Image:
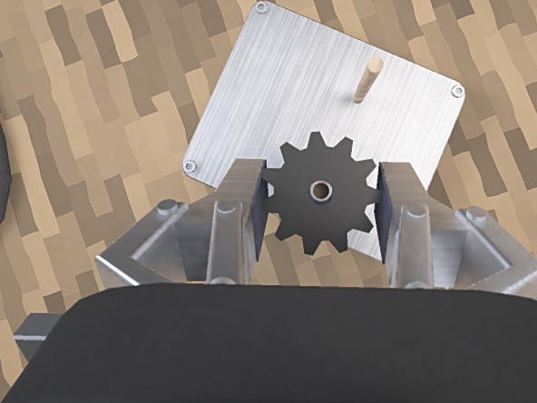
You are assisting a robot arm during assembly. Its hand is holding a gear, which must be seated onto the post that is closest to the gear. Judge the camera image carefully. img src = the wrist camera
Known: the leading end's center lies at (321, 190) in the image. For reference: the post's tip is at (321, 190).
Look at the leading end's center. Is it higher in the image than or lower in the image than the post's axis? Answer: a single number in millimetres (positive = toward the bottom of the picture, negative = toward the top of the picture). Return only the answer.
-0.4
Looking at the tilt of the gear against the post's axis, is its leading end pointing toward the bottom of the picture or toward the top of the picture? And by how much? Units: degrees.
0°
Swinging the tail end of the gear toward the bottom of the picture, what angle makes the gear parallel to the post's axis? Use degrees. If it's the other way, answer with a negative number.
0
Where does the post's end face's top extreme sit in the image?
(321, 182)
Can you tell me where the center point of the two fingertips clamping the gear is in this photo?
(322, 186)
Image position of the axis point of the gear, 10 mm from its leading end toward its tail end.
(320, 192)
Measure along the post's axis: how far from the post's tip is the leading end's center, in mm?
Can't tell exactly when looking along the axis: about 0 to 9 mm. A side view would help.
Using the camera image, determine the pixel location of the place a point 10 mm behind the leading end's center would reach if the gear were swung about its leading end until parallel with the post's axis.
(321, 192)
